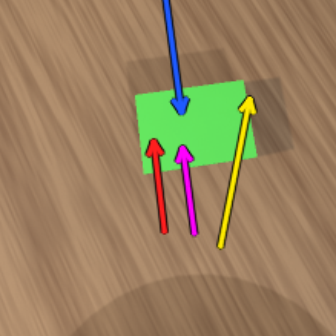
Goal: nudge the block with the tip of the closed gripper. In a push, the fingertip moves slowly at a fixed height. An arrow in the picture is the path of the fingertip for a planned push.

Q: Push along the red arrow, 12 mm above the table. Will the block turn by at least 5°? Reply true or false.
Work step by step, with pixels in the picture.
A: The push goes from (164, 231) to (153, 141).
In the picture, it goes mostly up.
The center of mass is at (194, 127).
The push's line passes left of the center of mass.
Pushing up, left of the center of mass, turns it clockwise.
Answer: true
